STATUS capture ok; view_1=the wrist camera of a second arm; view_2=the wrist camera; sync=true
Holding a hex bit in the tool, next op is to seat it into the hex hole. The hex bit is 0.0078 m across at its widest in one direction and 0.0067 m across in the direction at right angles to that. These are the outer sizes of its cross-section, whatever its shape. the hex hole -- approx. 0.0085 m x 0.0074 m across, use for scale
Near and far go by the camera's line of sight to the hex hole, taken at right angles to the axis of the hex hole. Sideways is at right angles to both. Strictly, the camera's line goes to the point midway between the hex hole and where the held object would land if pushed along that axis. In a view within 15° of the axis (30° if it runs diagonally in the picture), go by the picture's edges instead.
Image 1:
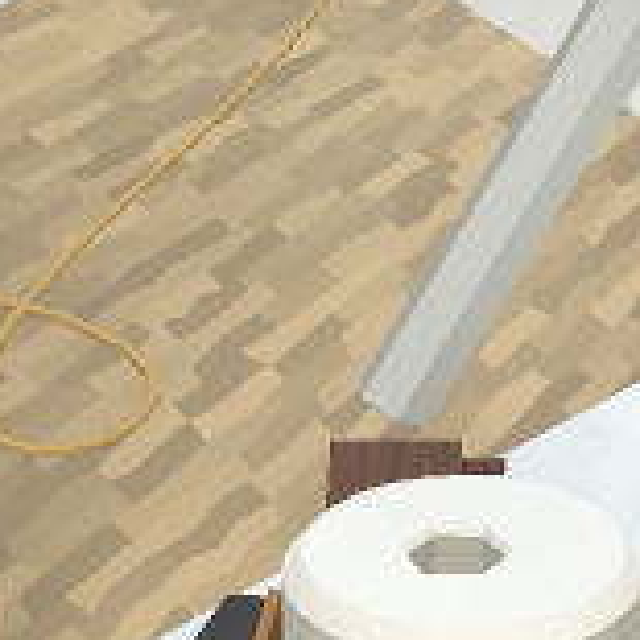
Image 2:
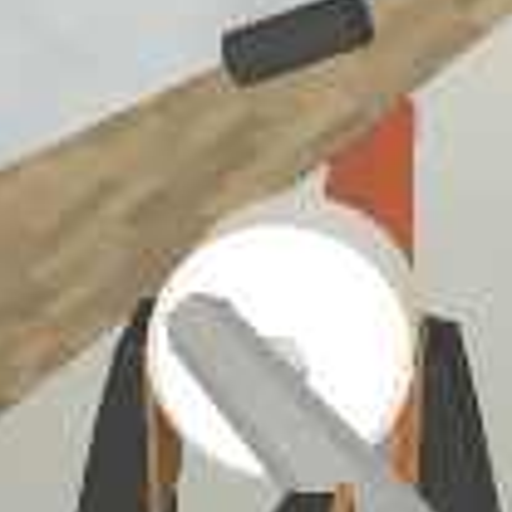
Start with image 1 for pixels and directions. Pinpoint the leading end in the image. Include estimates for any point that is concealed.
(390, 406)

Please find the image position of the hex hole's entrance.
(456, 548)

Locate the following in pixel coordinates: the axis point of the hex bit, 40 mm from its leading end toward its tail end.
(619, 29)

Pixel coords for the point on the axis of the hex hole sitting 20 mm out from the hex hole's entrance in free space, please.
(458, 320)

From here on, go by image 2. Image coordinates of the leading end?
(196, 322)

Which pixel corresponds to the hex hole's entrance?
(270, 372)

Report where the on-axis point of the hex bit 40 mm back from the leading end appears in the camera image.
(336, 483)

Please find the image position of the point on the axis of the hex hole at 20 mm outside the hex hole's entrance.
(233, 448)

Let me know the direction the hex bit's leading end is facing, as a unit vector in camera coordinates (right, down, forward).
[-0.45, -0.13, 0.88]

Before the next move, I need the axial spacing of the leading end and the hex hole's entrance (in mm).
9.2 mm

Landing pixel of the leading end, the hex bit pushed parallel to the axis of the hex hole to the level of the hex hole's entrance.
(215, 294)

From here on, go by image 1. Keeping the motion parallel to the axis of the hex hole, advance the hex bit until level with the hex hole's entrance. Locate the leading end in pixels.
(390, 502)

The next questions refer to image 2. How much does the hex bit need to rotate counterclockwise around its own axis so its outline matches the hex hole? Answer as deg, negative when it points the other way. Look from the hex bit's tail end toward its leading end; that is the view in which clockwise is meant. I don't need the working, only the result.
18.1

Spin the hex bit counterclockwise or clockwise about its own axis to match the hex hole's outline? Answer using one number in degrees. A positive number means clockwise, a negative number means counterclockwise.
-18.1

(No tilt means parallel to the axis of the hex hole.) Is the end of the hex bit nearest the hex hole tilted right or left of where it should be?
left

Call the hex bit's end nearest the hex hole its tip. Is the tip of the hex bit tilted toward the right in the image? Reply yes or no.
no

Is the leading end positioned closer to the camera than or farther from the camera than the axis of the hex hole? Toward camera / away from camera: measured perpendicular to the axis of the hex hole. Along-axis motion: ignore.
closer

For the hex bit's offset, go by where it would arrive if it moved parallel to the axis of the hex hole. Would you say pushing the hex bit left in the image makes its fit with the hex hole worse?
Yes

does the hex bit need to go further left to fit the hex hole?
no
